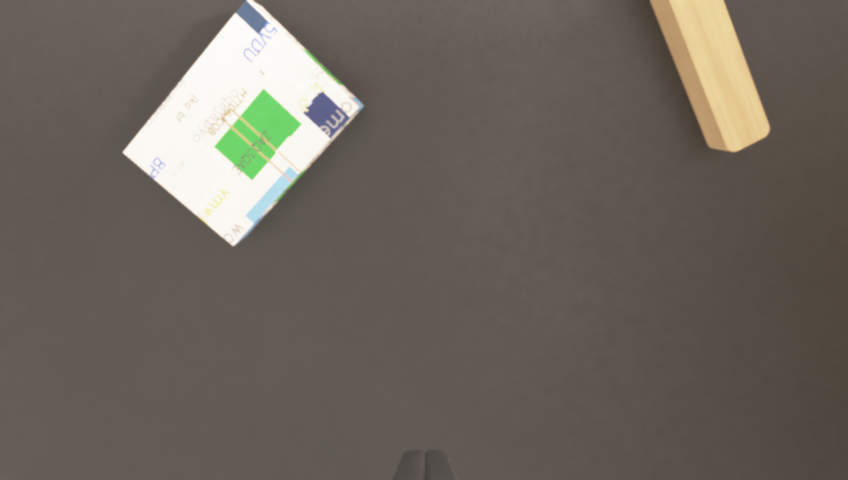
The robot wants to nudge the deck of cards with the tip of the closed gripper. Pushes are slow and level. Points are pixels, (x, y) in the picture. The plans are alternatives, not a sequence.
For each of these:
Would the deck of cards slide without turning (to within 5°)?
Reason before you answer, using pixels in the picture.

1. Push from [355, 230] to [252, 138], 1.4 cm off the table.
Center of mass: [246, 128]
The line of the push goes through the center of mass.
That leaves almost no lever to turn it.
Answer: Yes

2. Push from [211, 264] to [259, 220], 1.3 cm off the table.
Center of mass: [246, 128]
Looking along the push, its line passes 3.6 cm right of the center of mass.
Pushing on the right turns it counterclockwise.
Answer: No

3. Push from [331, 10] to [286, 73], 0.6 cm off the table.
Center of mass: [246, 128]
The line of the push goes through the center of mass.
That leaves almost no lever to turn it.
Answer: Yes
